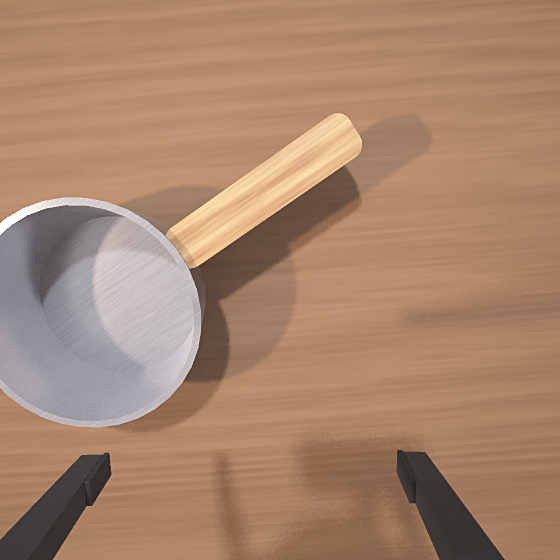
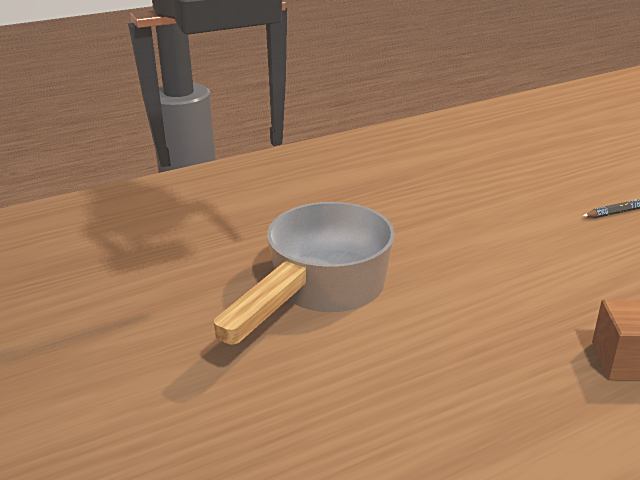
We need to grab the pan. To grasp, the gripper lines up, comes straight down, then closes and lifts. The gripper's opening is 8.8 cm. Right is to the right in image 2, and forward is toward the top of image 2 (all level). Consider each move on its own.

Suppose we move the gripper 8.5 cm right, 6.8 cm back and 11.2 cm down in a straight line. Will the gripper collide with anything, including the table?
Yes

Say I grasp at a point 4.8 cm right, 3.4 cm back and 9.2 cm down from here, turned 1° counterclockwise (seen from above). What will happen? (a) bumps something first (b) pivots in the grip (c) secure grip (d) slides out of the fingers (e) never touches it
b

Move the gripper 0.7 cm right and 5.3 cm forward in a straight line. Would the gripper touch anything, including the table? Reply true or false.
false
